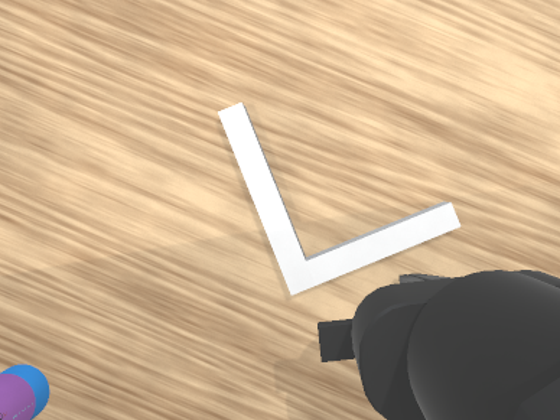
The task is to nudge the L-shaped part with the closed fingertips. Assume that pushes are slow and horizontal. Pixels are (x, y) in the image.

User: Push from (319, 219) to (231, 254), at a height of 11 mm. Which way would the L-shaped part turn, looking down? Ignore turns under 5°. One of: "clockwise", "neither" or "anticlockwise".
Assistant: neither
